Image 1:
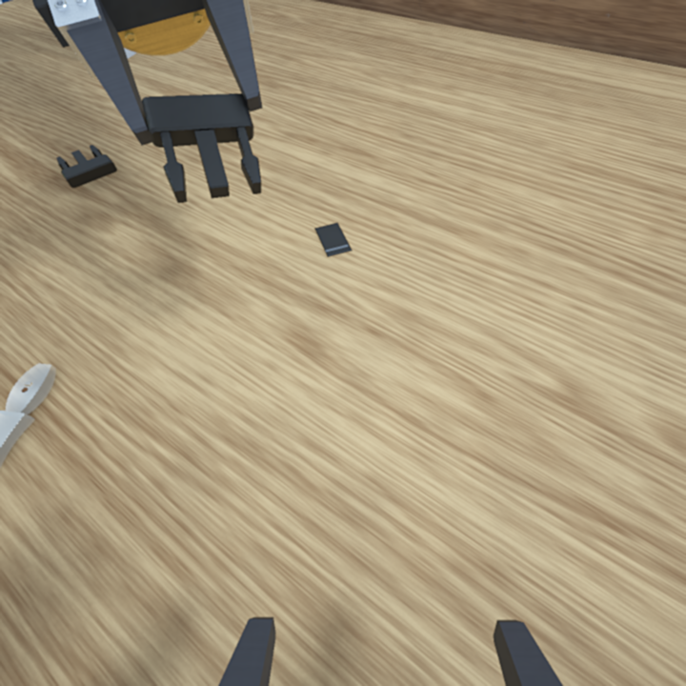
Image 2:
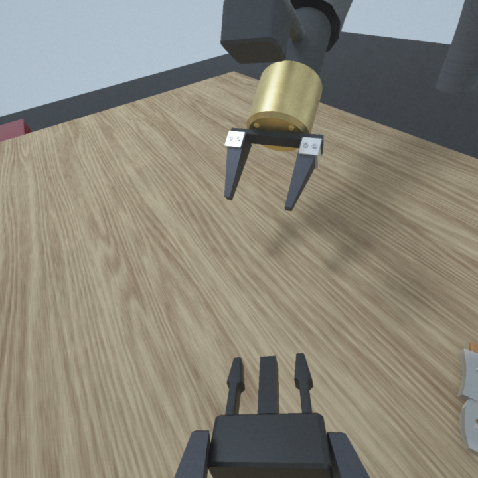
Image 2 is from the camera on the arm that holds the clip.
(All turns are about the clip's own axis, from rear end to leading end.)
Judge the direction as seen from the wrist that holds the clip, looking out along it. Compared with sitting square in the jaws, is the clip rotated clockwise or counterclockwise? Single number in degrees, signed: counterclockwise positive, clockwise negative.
+11.8

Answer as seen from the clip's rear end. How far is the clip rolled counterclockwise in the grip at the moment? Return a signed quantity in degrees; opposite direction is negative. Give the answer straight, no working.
+11.8

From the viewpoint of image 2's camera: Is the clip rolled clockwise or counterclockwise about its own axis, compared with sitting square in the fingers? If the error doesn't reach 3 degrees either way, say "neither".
Counterclockwise

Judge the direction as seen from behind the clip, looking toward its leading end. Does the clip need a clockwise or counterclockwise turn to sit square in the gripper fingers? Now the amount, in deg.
Clockwise, 11.8 degrees

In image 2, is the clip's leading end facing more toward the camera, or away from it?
Away
